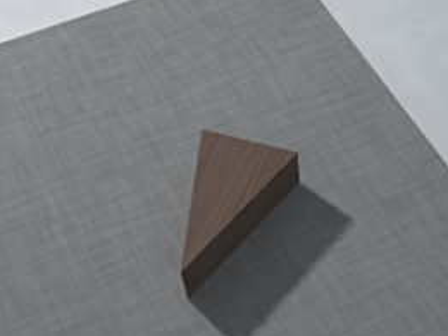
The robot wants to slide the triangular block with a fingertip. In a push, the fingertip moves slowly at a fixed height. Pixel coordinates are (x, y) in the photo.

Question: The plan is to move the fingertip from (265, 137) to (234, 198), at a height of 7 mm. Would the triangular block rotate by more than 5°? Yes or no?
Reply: No
